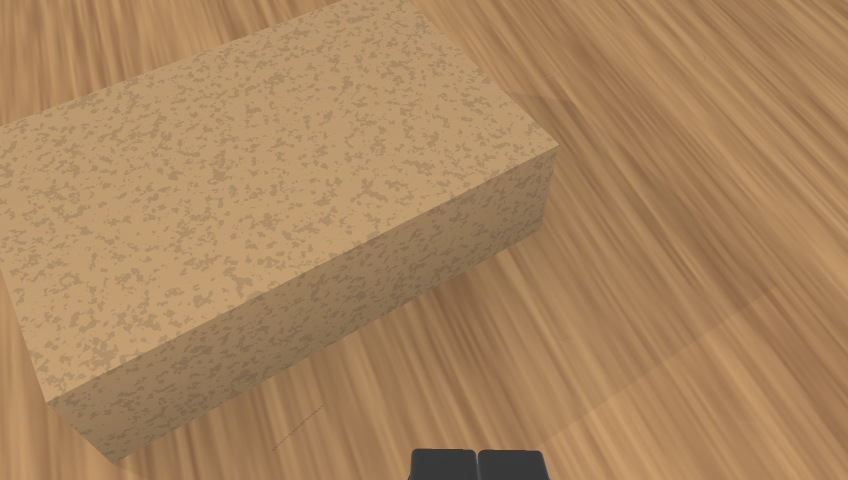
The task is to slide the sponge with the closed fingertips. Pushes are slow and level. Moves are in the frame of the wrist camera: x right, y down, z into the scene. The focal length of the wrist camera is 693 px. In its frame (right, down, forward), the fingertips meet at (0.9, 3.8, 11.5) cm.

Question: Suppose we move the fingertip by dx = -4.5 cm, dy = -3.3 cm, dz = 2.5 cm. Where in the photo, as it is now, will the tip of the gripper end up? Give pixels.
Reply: (242, 262)

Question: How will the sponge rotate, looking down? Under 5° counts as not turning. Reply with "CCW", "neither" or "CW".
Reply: CW
